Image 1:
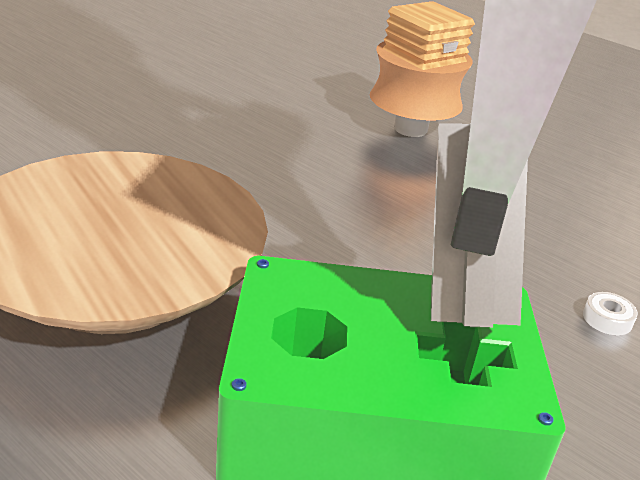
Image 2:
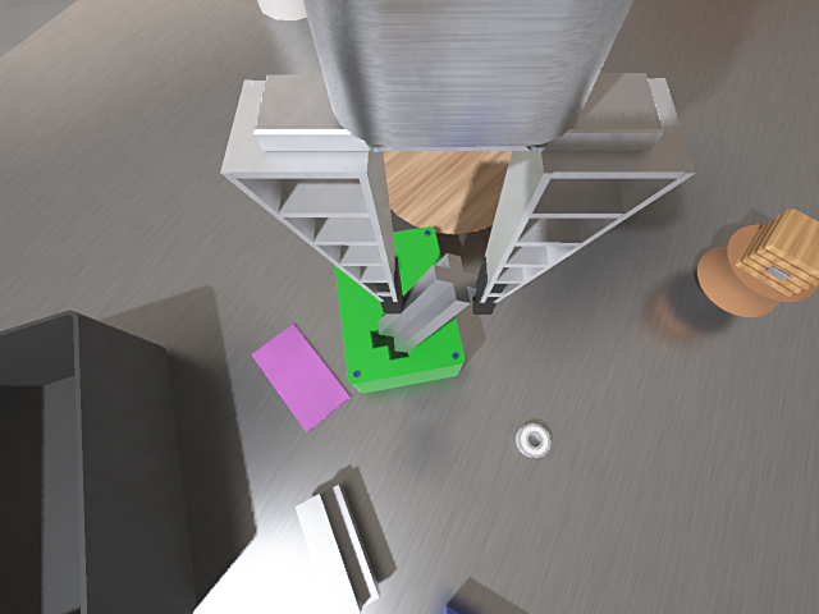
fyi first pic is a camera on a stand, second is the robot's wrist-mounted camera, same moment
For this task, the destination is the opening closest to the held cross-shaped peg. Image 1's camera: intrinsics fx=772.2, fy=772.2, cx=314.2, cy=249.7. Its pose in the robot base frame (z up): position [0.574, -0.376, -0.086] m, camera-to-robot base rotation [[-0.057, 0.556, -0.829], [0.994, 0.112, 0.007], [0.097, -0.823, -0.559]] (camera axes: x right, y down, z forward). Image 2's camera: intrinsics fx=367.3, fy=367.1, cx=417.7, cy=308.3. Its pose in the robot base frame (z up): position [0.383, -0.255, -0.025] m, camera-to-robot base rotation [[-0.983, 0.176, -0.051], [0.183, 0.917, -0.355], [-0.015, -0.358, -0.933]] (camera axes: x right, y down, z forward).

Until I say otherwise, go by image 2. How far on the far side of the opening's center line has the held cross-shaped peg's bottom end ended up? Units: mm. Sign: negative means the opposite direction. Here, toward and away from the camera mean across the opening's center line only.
-1
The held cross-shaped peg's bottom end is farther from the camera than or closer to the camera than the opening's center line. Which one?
closer
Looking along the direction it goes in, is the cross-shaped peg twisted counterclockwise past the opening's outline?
No.
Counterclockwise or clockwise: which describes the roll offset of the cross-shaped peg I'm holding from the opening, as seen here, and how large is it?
Clockwise, 5°.
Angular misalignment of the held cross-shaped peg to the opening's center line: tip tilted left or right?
left
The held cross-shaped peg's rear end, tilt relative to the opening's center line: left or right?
right
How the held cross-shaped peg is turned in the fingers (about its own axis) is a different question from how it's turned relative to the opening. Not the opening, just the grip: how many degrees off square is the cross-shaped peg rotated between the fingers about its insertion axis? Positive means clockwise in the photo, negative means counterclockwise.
-9°
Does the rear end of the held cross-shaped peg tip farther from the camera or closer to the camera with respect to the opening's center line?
farther
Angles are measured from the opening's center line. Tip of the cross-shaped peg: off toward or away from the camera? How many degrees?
Toward, 3°
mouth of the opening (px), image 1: (465, 349)
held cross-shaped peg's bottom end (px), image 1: (474, 321)
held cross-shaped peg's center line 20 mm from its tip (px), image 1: (477, 257)
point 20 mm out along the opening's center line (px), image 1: (479, 299)
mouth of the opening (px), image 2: (395, 334)
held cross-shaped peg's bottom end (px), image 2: (399, 330)
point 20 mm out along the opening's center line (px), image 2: (393, 324)
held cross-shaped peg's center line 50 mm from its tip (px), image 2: (446, 288)
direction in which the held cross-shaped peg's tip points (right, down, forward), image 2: [-0.50, 0.46, 0.73]
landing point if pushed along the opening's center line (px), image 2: (400, 335)
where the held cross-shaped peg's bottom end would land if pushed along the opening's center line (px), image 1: (467, 344)
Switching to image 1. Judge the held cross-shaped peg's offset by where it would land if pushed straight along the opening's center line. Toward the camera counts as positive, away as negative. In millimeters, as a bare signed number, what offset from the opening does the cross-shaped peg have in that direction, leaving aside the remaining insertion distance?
-3
